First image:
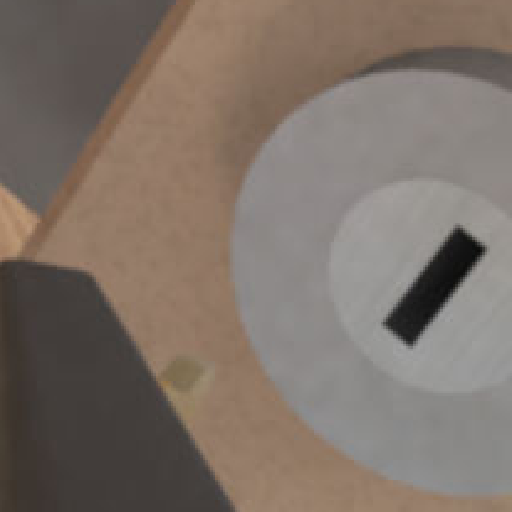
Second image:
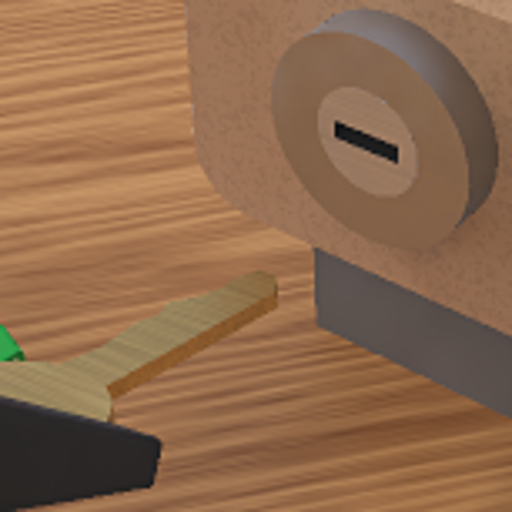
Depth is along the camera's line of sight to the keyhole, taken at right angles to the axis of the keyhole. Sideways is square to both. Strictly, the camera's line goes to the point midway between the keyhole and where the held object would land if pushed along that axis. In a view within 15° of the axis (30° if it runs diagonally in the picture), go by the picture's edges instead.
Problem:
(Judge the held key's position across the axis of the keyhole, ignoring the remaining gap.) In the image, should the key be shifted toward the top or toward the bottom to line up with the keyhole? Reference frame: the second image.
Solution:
Toward the top
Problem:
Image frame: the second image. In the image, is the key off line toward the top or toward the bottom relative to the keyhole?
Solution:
Toward the bottom
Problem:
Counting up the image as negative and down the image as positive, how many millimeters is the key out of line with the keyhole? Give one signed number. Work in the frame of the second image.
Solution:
+5.2 mm
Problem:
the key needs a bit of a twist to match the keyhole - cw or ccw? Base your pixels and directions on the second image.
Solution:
cw
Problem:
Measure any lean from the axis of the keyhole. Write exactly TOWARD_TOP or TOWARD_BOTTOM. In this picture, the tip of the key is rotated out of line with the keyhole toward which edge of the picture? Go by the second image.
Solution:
TOWARD_BOTTOM
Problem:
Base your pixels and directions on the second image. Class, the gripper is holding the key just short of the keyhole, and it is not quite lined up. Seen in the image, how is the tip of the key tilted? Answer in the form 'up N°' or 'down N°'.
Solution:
down 8.8°
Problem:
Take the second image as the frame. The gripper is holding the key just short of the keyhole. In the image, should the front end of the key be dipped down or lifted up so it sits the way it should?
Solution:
up
